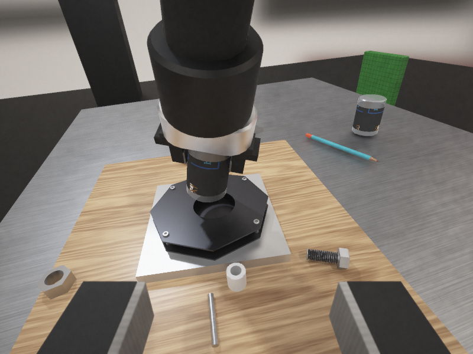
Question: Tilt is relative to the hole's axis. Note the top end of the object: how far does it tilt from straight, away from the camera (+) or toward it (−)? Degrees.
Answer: -4°
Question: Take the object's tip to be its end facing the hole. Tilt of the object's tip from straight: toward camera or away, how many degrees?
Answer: Away, 4°
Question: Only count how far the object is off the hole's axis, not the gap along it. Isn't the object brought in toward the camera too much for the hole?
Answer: No
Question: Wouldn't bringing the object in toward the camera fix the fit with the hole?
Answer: Yes
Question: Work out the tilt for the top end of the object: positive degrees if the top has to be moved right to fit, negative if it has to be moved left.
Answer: -11°
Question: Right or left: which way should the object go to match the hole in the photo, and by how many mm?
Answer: Right, 6.8 mm
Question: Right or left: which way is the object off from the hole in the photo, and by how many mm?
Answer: Left, 6.8 mm
